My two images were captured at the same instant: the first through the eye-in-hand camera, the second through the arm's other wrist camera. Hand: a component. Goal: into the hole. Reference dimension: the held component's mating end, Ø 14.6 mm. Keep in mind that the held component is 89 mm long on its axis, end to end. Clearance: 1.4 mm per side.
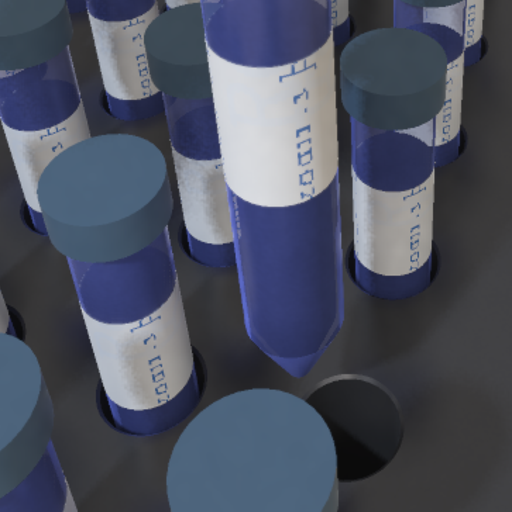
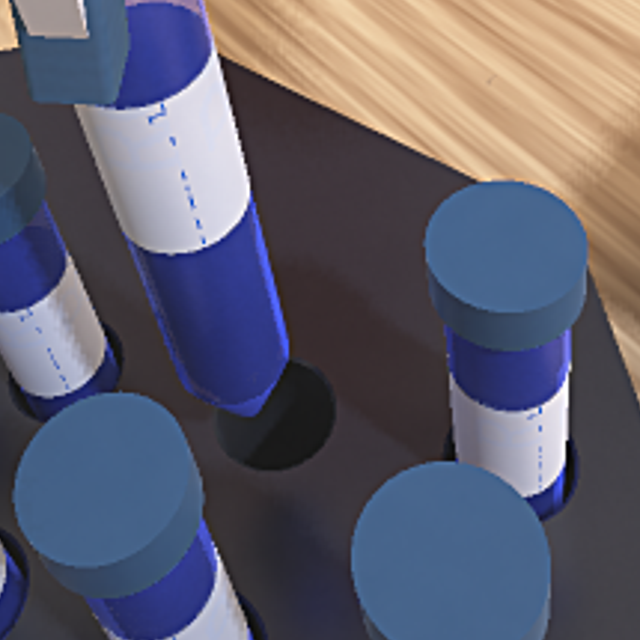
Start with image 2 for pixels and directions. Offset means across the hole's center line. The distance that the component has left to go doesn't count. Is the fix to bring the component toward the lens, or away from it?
Away from the lens, 6 mm.
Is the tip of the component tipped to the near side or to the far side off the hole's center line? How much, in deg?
0°
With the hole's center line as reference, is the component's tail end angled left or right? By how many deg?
0°
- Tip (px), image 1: [299, 366]
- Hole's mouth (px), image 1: [347, 425]
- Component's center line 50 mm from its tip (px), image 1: [278, 130]
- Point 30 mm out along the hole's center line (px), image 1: [342, 310]
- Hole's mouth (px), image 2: [274, 411]
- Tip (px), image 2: [248, 404]
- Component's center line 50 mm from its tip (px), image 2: [172, 163]
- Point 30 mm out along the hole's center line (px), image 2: [240, 294]
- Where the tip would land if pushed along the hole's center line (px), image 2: [265, 458]
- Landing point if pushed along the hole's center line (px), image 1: [304, 420]
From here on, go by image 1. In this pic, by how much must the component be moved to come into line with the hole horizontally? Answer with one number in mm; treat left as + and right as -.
-7 mm
